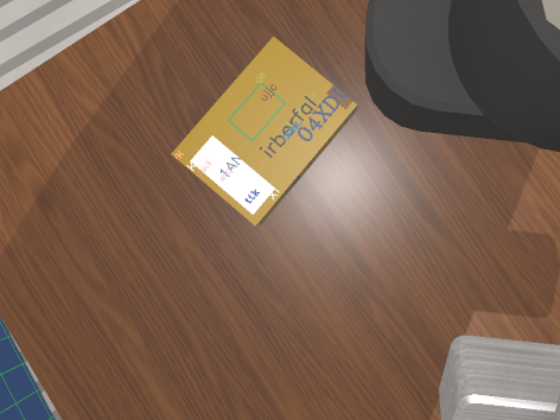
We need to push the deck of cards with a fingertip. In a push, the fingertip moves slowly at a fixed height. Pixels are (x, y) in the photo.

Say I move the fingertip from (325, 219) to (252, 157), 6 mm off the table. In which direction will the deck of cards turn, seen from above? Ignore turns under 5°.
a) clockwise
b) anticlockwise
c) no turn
a
